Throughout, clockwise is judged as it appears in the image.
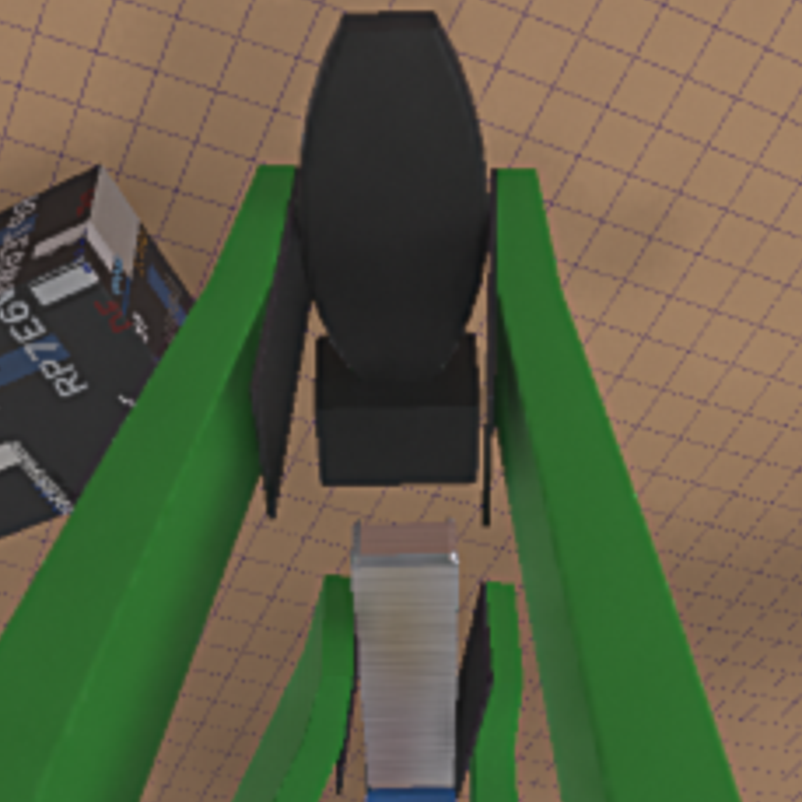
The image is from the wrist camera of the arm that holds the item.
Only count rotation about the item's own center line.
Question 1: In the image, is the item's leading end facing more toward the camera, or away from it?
away

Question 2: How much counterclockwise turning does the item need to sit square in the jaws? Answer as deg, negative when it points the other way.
-5
